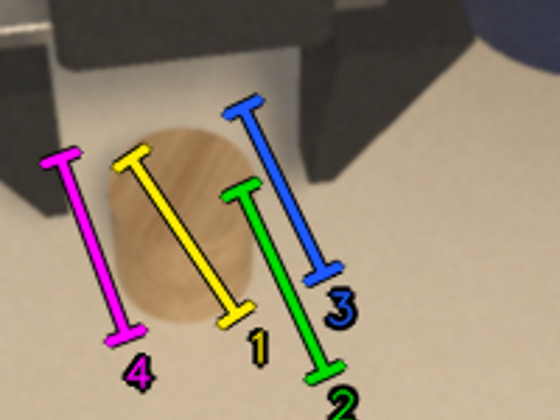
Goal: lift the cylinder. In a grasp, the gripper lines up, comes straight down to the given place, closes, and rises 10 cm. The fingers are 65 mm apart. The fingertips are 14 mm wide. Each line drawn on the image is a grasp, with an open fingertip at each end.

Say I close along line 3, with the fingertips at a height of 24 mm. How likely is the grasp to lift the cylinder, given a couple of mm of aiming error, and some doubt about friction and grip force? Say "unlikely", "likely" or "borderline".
unlikely
